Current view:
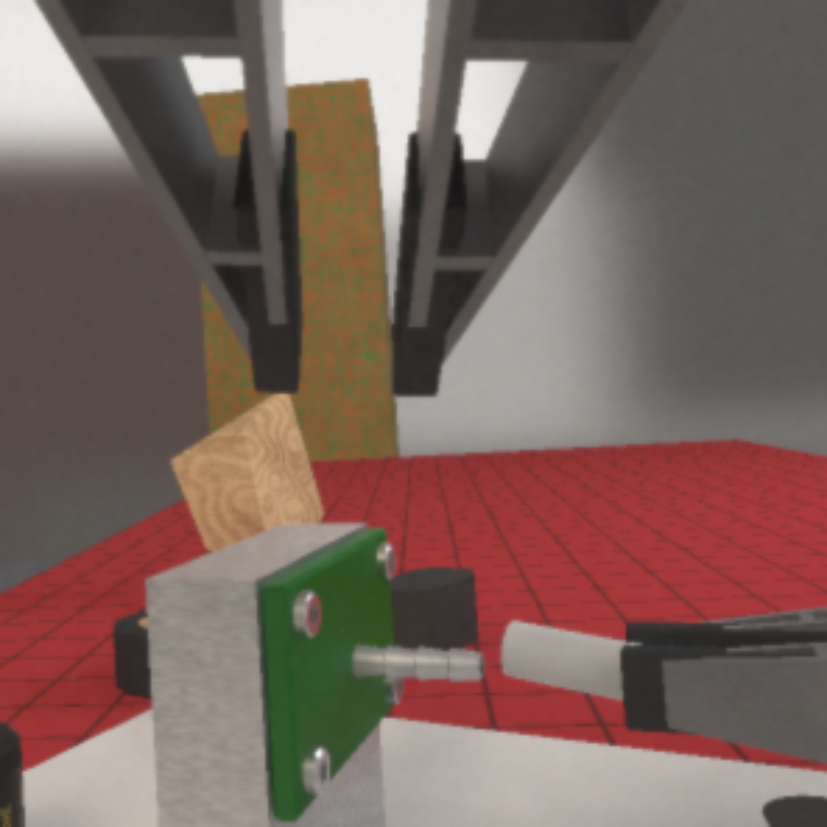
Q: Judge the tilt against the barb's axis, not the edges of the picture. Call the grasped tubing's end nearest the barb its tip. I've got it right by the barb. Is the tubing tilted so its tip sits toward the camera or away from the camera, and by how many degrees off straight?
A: Tip away from the camera, 8°
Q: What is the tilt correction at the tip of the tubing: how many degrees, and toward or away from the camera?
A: 8° toward the camera
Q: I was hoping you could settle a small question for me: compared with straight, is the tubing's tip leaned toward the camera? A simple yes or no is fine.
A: No
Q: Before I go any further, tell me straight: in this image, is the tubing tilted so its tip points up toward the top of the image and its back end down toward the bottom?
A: Yes
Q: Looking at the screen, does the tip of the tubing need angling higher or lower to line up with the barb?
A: Lower
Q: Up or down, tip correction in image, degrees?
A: Down 9°
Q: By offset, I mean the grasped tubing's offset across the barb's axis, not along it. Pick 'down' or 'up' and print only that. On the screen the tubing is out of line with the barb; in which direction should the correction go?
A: down
